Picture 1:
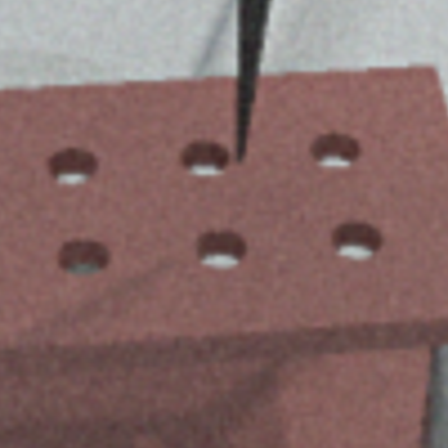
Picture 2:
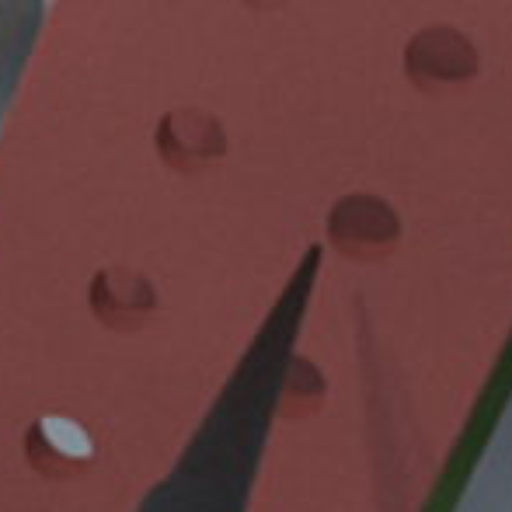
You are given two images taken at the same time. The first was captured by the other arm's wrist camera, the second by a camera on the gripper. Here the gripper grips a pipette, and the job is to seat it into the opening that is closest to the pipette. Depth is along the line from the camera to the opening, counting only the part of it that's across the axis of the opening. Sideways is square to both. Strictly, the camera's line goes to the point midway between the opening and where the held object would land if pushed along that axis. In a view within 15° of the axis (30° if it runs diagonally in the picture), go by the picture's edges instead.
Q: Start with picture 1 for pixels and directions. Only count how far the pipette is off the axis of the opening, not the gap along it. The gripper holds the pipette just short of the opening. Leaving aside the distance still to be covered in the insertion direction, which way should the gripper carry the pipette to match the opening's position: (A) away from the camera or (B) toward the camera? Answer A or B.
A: B
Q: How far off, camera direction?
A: 3.2 mm too far from the camera.
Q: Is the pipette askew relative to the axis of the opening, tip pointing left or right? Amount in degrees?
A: Left, 3°
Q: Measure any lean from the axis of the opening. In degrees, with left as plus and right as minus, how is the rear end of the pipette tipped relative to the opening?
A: -3°
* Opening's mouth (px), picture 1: (221, 247)
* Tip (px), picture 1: (239, 160)
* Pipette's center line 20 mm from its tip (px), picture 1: (251, 33)
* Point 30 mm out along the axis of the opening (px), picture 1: (225, 60)
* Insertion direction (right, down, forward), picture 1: [-0.05, 0.65, 0.76]
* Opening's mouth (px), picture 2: (364, 228)
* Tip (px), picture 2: (316, 249)
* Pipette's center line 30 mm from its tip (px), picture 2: (233, 434)
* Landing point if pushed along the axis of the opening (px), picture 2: (345, 191)
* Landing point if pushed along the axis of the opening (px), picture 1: (237, 231)
